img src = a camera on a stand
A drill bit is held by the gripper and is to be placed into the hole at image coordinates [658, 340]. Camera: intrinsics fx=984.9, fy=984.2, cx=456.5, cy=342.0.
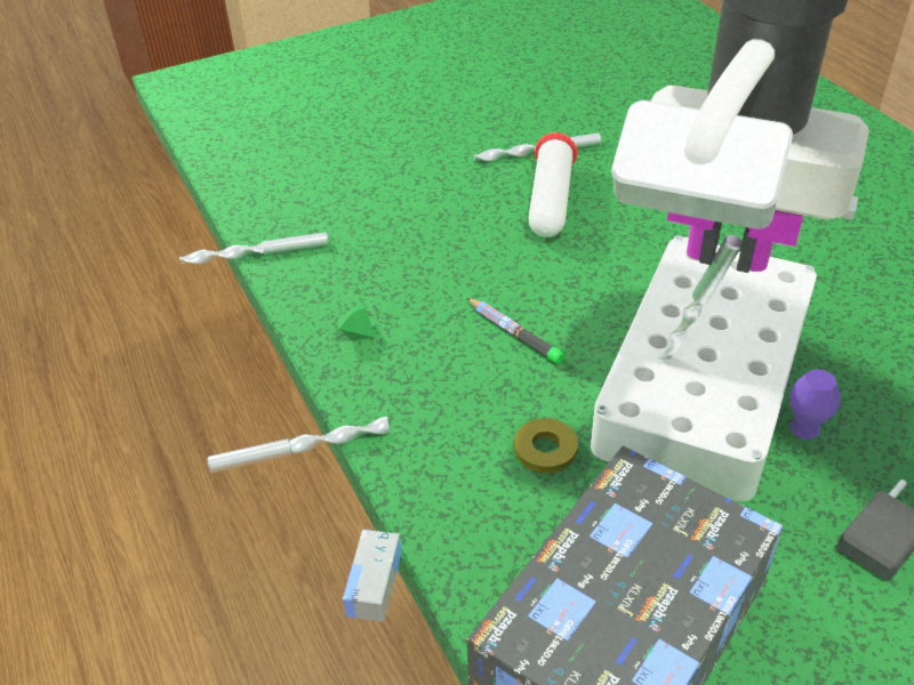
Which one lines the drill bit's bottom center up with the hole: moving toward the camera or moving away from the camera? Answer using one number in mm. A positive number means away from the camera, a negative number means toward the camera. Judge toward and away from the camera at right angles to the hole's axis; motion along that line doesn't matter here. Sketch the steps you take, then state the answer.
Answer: Bottom at (664, 356), hole at (658, 340)
Gap along the axis ≈ 1.0 mm
Pushed straight in, it lands at (664, 357)
Its miss has a component of 16.1 px toward the camera
Scale that way ≈ 1.1 px/mm
Offset = 16.1 / 1.1 = 14.6 mm
Answer: 14.6
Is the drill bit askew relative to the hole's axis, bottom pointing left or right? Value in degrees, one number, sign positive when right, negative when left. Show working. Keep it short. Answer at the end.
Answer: Bottom at (664, 356)
50 mm back along its center line: (693, 309)
If it were straight, that would be at (674, 295)
The difference has a component of 20.4 px right
At about 1.78 px/mm, that's 20.4 / 1.78 = 11.5 mm
Its top leans asin(11.5 / 50) = 13° that way, so its bottom points left
Answer: -13
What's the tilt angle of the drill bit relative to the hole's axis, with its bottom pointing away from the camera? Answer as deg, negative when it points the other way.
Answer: 9
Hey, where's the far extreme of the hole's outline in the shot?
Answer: (660, 334)
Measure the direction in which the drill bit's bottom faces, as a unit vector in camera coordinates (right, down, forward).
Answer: [-0.15, 0.56, 0.82]
